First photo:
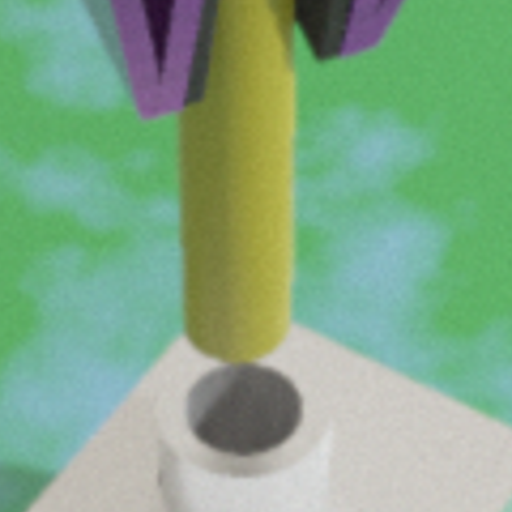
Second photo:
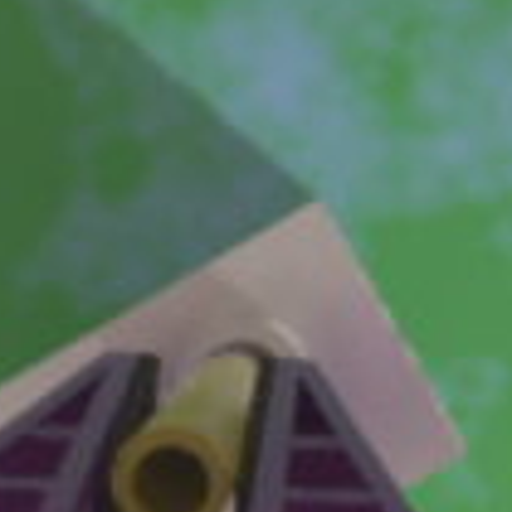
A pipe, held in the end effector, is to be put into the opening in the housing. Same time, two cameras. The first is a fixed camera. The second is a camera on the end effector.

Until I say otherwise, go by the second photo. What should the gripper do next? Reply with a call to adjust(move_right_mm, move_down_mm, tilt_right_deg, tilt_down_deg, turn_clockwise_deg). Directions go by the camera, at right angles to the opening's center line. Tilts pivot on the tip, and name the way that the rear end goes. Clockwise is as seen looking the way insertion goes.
adjust(0.5, 0.1, 0, 0, 0)
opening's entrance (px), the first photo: (243, 408)
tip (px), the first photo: (236, 322)
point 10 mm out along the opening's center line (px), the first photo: (242, 322)
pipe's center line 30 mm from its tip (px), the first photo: (233, 20)
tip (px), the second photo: (230, 394)
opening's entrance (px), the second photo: (242, 385)
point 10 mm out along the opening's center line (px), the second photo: (236, 395)
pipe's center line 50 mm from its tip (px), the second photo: (185, 461)
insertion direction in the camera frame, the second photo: [0.02, -0.12, 0.99]
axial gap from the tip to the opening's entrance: 10.3 mm
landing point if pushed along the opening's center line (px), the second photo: (237, 385)
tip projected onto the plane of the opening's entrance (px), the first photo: (237, 410)
